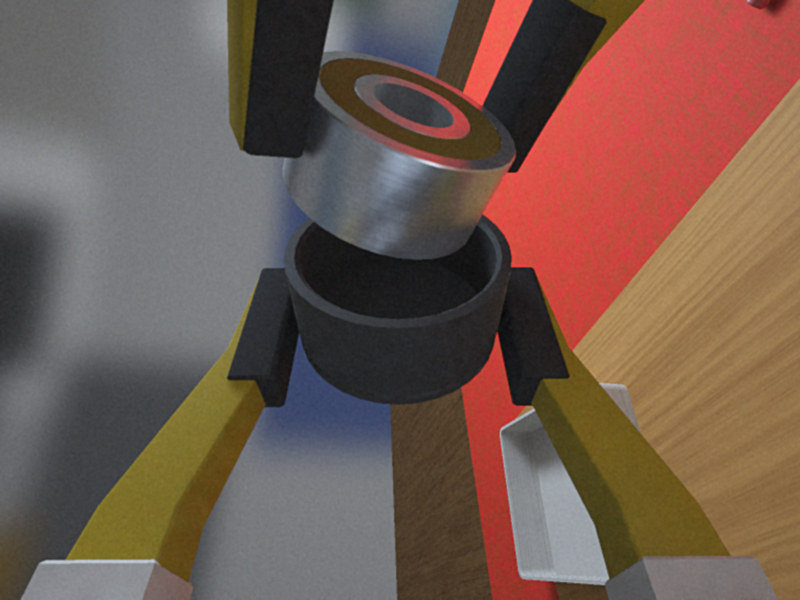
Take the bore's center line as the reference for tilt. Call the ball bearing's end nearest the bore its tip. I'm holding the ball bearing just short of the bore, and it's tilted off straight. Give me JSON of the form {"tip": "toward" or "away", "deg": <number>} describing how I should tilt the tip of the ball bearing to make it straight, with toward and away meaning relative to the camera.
{"tip": "toward", "deg": 3.3}

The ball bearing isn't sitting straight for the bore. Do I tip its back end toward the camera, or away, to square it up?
Away

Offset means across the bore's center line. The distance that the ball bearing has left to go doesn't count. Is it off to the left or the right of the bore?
left

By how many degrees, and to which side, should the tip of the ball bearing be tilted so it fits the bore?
19.4° to the right

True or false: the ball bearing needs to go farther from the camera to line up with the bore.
False

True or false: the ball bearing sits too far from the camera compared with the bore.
True
